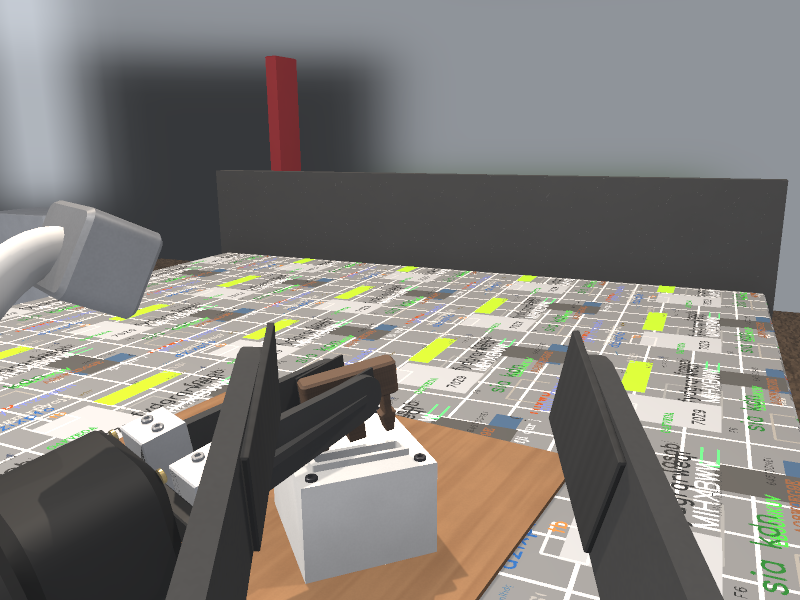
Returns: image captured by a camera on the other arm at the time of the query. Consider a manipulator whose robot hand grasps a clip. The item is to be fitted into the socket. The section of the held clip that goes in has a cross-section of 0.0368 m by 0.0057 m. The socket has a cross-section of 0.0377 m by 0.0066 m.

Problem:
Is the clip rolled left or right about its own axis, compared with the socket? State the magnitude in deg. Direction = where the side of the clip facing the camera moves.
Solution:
2° right
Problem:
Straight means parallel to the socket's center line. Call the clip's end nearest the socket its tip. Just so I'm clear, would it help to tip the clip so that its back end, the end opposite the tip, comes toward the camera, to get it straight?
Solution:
No
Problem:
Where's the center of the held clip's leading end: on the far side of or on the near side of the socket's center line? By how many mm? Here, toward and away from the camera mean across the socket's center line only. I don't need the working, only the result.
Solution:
5.2 mm to the far side
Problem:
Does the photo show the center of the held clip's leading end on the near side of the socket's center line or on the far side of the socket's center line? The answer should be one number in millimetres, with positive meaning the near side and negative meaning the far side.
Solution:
-5.2
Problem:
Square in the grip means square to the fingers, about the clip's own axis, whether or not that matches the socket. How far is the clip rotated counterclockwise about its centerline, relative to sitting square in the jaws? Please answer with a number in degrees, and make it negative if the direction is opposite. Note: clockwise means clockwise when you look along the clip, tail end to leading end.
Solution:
-23
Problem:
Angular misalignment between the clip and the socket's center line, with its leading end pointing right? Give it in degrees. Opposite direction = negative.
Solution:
6
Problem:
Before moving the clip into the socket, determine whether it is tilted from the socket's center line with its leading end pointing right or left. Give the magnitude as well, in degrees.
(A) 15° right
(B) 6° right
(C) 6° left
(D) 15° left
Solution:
B
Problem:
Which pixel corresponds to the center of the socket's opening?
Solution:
(357, 451)
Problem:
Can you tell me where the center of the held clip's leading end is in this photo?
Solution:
(356, 437)
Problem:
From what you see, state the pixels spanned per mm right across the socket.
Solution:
2.4
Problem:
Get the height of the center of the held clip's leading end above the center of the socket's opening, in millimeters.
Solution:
4.0
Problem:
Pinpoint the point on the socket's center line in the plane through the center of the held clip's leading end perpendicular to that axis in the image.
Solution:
(357, 442)
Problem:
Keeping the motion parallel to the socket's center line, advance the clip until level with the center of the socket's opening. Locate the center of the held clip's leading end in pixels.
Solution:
(356, 445)
